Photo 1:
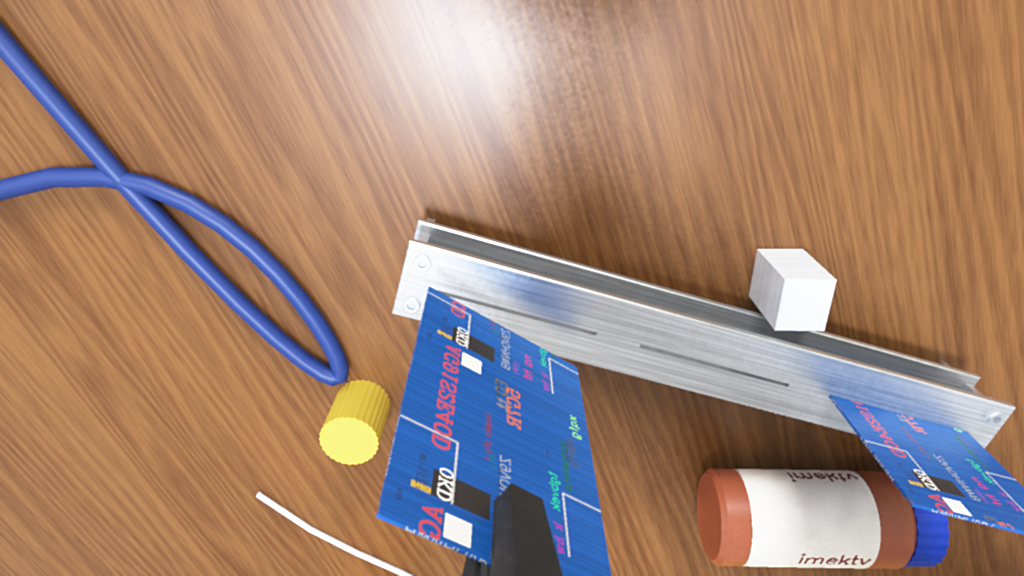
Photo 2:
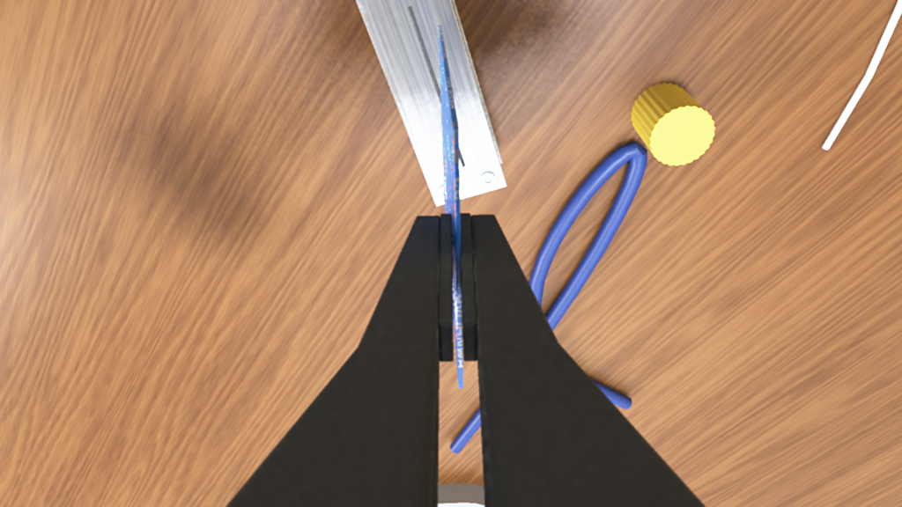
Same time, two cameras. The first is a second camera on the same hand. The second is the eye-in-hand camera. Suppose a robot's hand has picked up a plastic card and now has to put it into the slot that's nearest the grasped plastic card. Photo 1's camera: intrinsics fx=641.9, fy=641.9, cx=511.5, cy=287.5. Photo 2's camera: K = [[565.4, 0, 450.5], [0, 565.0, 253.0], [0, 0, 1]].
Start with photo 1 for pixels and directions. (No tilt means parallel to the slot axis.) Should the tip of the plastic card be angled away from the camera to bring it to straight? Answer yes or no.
yes
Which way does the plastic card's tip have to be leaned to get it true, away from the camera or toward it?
Away
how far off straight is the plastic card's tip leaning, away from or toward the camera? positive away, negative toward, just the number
-3°
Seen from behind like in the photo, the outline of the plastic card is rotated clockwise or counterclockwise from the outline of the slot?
clockwise
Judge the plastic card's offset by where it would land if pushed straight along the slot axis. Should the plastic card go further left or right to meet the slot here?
right
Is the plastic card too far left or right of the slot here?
left
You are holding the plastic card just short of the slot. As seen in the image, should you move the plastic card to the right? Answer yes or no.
Yes
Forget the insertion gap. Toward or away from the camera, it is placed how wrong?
Too much toward the camera
